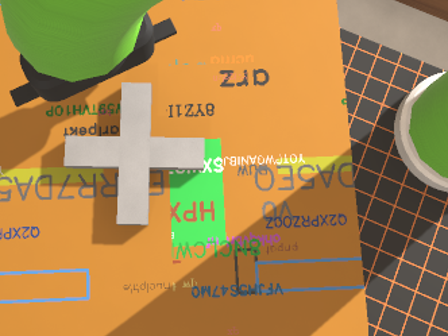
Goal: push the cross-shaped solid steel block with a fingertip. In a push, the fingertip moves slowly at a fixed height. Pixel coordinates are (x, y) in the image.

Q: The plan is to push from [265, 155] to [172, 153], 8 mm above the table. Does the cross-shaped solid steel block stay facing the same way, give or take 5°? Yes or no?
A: Yes

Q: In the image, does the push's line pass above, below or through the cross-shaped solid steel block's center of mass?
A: Through it

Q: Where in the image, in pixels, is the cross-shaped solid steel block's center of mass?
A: [134, 153]

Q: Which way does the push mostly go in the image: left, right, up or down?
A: left
